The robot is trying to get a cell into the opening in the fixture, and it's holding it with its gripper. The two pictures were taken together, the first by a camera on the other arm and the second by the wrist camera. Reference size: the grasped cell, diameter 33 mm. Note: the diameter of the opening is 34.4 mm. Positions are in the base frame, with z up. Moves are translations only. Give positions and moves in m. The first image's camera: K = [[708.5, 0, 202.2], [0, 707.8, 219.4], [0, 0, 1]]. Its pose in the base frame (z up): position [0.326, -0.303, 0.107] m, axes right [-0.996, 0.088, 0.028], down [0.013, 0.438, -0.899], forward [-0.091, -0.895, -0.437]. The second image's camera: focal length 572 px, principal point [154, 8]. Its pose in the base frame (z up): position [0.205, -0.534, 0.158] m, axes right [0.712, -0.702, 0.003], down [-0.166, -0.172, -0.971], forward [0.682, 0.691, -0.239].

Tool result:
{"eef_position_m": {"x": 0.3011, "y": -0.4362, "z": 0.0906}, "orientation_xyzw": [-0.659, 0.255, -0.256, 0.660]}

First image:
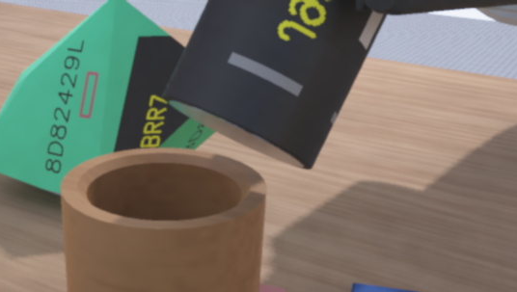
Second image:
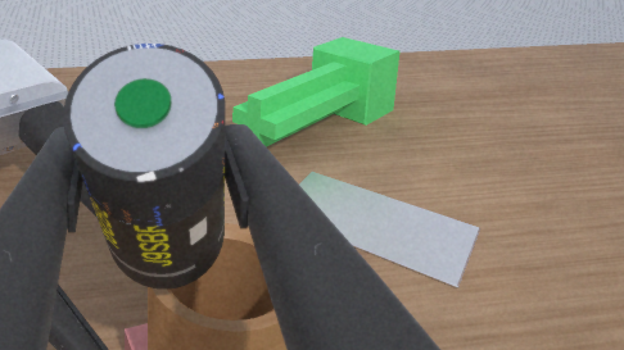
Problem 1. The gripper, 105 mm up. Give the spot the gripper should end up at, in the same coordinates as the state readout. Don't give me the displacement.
{"x": 0.3011, "y": -0.4362, "z": 0.1956}
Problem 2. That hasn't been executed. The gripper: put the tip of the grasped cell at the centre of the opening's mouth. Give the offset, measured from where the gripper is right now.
{"x": 0.0137, "y": -0.0112, "z": -0.0151}
